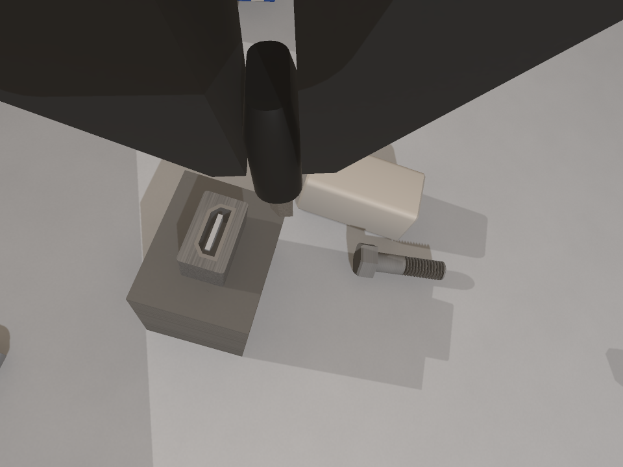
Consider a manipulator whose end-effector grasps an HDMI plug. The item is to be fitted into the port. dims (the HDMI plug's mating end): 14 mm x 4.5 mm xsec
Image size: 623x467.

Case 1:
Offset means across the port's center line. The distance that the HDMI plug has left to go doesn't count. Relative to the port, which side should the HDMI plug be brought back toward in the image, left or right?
Left

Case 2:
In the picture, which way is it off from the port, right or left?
right

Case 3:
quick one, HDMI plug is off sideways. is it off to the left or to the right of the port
to the right

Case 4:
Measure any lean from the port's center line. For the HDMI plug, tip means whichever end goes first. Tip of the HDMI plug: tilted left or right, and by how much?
Right by 11°

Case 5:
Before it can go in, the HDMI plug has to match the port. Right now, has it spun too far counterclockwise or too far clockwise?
counterclockwise

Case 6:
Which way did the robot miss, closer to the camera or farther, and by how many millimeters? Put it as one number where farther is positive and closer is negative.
-3.9 mm

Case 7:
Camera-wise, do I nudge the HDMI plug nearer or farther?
farther
